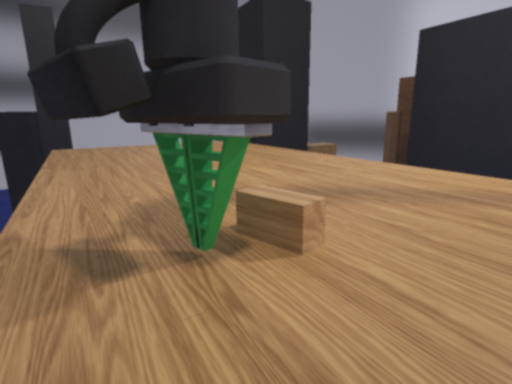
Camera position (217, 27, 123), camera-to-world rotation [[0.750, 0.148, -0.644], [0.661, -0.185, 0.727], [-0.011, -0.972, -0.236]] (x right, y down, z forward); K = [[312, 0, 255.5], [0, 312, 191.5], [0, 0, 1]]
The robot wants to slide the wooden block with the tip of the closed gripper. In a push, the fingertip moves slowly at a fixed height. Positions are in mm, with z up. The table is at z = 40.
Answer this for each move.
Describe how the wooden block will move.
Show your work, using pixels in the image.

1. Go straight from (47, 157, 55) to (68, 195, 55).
Center of mass: (278, 216)
Path: (198, 216) to (256, 209)
Looking along the push, its line passes 25 mm left of the center of mass.
Pushing on the left turns it clockwise.
Answer: It slides, and turns clockwise by about 35° (seen from above).
